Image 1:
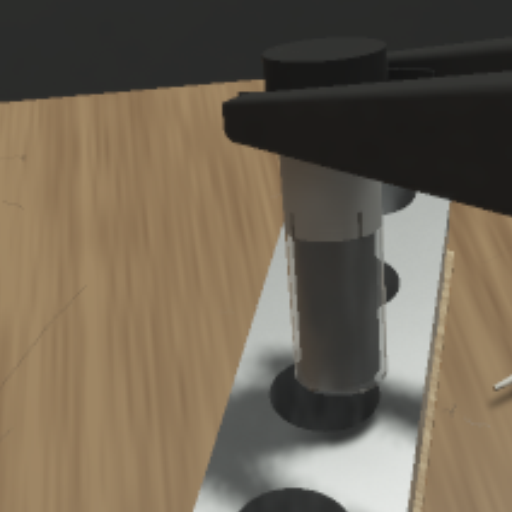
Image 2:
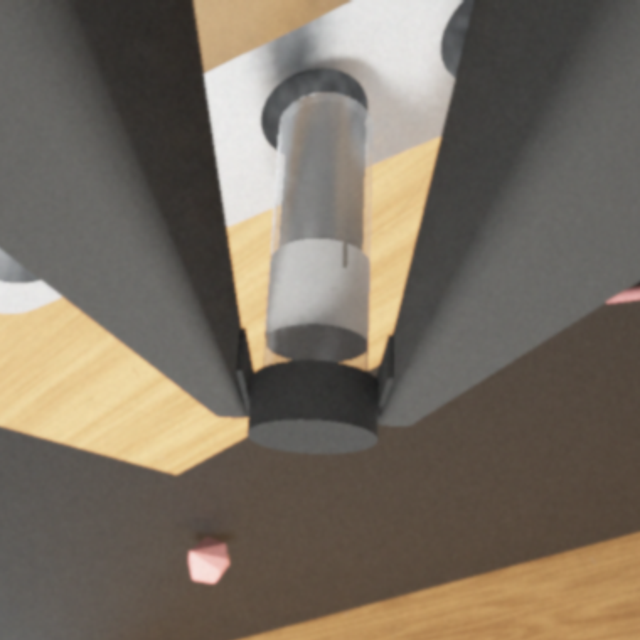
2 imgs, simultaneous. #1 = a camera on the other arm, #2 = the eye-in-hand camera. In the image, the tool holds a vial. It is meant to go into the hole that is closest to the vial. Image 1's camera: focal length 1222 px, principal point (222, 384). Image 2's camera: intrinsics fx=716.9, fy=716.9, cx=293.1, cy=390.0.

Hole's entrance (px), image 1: (324, 393)
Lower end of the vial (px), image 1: (341, 377)
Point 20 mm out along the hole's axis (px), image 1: (325, 303)
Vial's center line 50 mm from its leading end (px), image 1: (325, 81)
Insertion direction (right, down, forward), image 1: [0.05, 0.75, 0.66]
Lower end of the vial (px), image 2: (326, 122)
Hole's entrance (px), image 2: (314, 116)
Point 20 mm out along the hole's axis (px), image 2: (335, 198)
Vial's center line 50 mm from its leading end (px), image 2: (313, 405)
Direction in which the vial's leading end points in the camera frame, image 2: [0.05, -0.95, 0.32]
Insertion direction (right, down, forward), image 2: [-0.16, -0.86, 0.49]
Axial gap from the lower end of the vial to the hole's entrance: 6.2 mm
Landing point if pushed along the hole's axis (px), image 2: (320, 97)
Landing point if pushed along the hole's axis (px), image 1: (340, 404)
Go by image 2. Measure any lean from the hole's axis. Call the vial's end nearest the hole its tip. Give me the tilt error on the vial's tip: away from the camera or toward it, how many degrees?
Toward the camera, 8°
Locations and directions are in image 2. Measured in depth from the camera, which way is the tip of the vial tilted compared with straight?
Toward the camera
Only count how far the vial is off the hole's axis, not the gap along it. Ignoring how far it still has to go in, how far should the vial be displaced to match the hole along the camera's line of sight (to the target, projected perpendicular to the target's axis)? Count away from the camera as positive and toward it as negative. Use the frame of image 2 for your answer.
+3.5 mm
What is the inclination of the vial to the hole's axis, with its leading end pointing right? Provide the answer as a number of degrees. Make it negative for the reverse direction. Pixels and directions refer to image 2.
14
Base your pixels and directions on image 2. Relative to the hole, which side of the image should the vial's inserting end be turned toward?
Left
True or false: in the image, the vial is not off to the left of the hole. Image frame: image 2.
True
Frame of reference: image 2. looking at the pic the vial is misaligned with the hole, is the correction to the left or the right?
to the left
